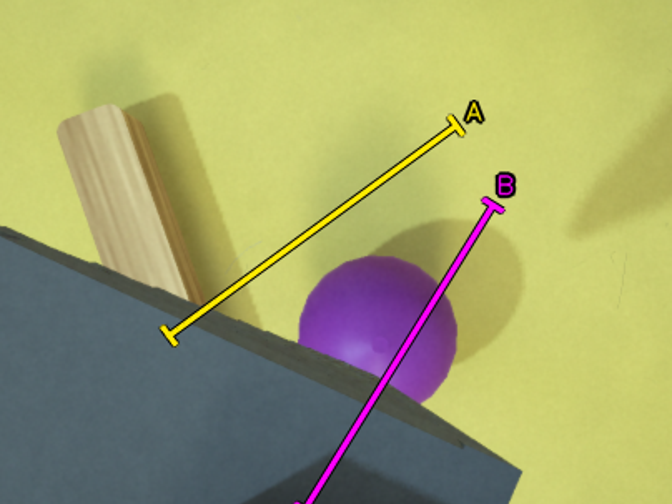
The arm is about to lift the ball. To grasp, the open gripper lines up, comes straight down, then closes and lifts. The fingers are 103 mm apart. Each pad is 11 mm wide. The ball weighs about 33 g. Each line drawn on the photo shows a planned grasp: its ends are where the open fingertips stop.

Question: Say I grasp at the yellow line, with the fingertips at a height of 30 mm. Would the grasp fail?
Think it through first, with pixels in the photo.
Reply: Open fingertips: (169, 335) and (456, 125)
Way in: clear.
Between the pads: nothing. They close 8 mm to the side of it.
Answer: Yes
